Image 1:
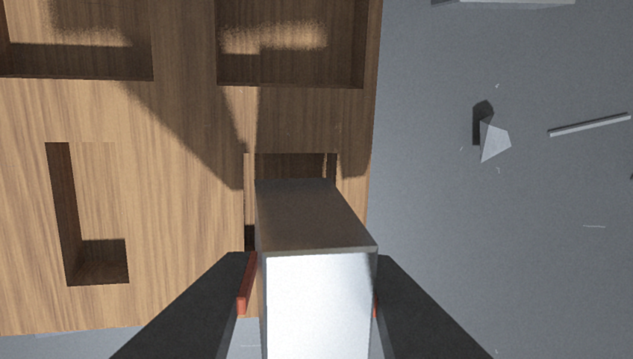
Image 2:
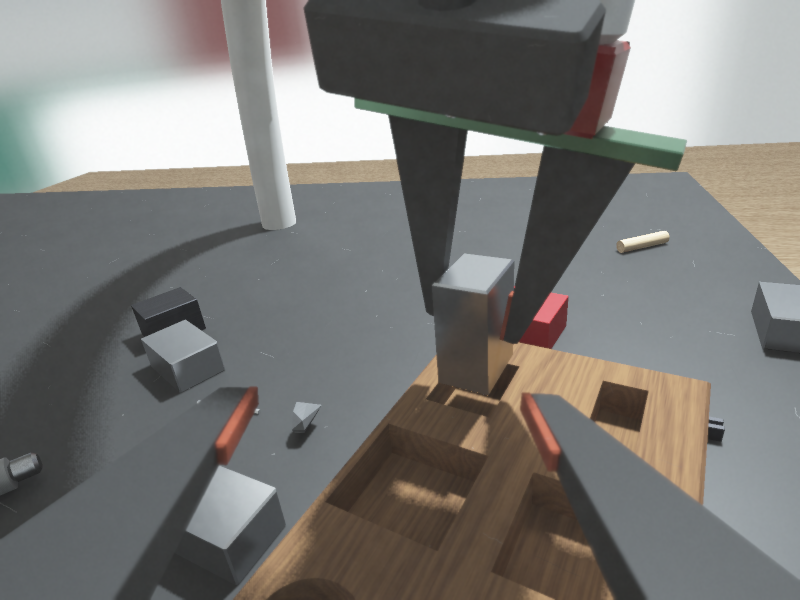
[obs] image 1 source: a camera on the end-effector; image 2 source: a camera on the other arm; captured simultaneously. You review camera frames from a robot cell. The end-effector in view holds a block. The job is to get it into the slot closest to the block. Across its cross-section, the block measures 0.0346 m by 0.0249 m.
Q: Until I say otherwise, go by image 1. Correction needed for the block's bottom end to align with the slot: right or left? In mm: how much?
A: right, 1 mm

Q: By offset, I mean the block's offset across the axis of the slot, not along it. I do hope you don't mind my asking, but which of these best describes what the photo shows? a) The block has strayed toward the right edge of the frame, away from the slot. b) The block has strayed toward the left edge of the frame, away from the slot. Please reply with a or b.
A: b

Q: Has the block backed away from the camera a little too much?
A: Yes

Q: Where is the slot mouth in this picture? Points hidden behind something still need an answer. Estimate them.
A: (289, 211)

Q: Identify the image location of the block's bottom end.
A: (291, 226)

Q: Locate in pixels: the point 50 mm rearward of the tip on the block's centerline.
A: (317, 313)

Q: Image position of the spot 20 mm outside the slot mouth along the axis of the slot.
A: (297, 235)

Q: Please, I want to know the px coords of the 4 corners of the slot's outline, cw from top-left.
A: (242, 153), (337, 152), (331, 262), (244, 267)

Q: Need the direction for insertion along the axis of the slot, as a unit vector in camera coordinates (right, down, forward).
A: [-0.18, -0.29, 0.94]

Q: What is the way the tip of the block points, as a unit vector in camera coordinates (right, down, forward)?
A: [-0.18, -0.29, 0.94]

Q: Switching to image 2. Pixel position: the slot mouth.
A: (474, 382)

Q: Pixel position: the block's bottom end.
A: (476, 369)

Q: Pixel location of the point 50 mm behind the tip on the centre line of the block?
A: (474, 277)

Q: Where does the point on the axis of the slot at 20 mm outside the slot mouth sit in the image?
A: (473, 347)

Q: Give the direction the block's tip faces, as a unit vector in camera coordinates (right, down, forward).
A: [0.09, 0.88, 0.47]

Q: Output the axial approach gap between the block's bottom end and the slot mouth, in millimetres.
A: 5 mm

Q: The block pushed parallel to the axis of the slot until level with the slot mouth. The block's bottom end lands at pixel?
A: (476, 378)

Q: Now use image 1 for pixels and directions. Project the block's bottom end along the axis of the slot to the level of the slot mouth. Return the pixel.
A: (289, 220)

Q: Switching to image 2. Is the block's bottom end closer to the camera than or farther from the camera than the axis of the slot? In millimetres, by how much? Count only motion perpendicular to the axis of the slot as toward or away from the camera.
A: farther, 3 mm

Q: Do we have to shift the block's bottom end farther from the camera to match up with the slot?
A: no
